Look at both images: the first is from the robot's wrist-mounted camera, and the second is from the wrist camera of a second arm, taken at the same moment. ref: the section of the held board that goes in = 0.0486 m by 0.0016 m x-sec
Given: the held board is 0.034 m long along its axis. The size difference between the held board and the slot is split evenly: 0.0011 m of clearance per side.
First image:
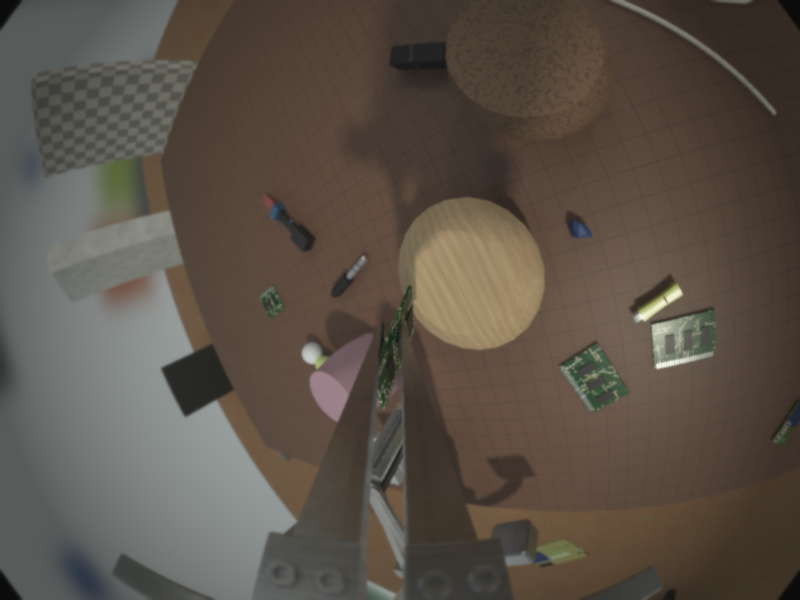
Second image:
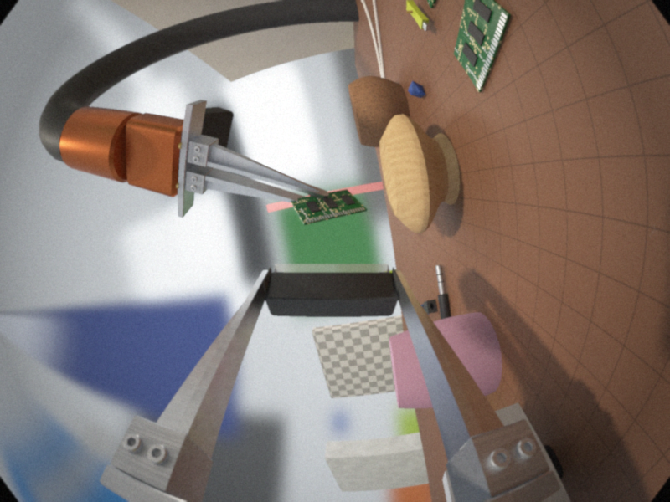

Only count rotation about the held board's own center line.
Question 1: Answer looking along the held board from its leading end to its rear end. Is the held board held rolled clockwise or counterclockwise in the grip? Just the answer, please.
Counterclockwise
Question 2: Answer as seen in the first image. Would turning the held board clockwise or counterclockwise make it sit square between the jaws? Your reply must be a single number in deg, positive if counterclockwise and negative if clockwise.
18
